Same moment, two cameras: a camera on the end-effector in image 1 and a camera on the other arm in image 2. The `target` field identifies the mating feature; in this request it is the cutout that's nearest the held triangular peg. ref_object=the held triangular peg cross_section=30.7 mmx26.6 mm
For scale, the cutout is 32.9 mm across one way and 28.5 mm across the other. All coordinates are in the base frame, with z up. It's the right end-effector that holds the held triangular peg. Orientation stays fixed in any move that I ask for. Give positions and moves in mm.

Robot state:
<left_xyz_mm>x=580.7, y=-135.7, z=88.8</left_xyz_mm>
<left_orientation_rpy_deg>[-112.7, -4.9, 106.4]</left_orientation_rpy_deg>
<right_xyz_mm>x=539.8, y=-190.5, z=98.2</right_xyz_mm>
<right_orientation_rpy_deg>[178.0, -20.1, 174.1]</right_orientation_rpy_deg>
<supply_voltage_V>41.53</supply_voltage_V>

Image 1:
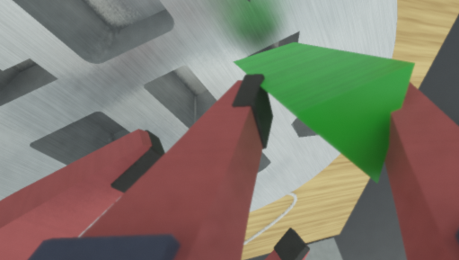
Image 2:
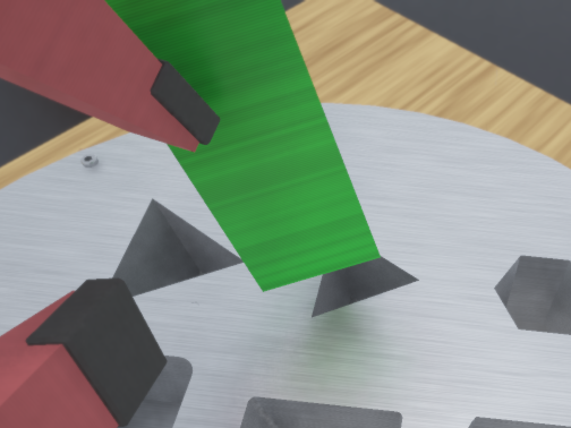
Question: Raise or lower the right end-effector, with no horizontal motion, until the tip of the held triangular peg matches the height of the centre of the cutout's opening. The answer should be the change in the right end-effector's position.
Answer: x=0.0, y=0.0, z=-15.7
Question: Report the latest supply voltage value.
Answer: 41.53 V
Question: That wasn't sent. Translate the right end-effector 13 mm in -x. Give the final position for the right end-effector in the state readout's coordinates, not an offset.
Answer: x=526.8, y=-190.5, z=98.2
